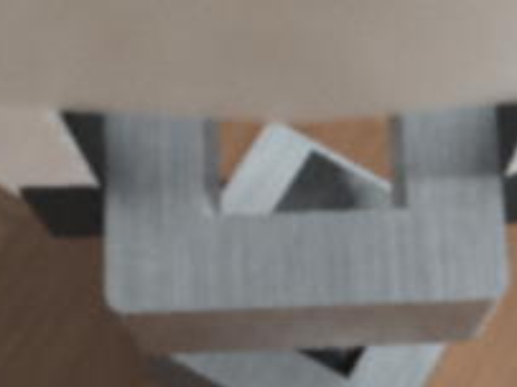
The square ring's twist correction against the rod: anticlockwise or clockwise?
The twist correction is clockwise.
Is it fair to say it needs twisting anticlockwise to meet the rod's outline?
No
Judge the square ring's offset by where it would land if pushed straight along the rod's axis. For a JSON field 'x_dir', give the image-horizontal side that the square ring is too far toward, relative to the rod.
left
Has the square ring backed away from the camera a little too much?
Yes
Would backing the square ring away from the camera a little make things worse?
Yes
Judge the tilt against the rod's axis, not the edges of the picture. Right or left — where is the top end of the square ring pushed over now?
It is pushed over to the left.
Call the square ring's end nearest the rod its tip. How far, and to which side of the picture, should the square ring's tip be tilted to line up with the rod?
3° to the left
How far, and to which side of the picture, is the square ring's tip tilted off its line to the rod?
3° to the right
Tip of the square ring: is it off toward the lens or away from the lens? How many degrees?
Away from the lens, 5°
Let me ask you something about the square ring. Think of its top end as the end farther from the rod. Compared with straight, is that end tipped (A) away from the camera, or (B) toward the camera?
B
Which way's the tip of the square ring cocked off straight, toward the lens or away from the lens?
Away
